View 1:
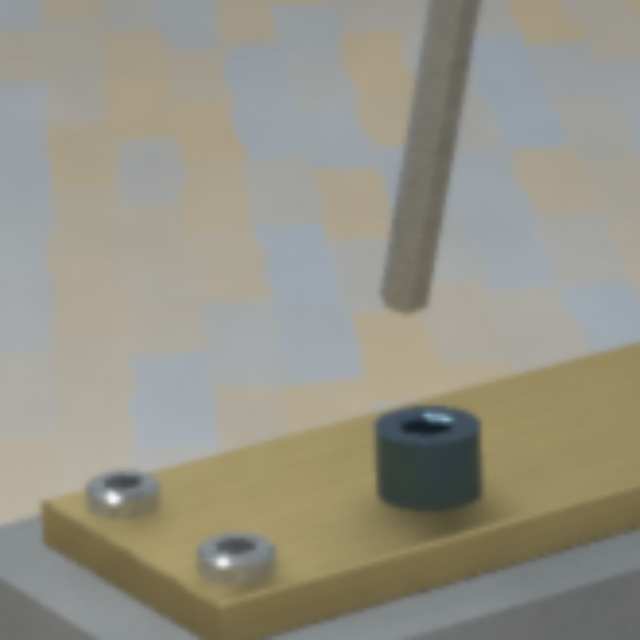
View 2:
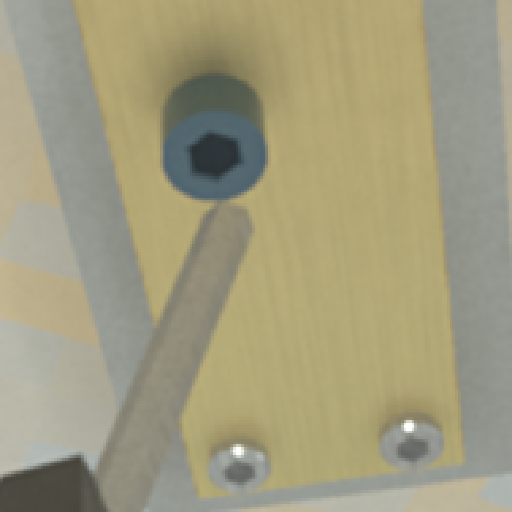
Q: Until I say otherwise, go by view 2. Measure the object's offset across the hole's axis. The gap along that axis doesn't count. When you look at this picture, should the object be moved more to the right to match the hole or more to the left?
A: left
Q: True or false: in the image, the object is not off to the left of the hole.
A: True
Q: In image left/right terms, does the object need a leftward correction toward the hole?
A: Yes
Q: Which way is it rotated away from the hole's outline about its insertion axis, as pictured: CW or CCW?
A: CCW
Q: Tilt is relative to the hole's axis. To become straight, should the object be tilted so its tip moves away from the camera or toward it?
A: It should be tilted so its tip moves away from the camera.
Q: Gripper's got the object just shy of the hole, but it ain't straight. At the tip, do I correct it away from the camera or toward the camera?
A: Away
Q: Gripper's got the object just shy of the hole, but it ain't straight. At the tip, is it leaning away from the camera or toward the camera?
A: Toward
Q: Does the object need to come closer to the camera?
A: No.
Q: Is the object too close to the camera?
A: Yes.
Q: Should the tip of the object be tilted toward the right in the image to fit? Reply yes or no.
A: no
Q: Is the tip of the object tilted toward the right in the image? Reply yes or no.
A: yes
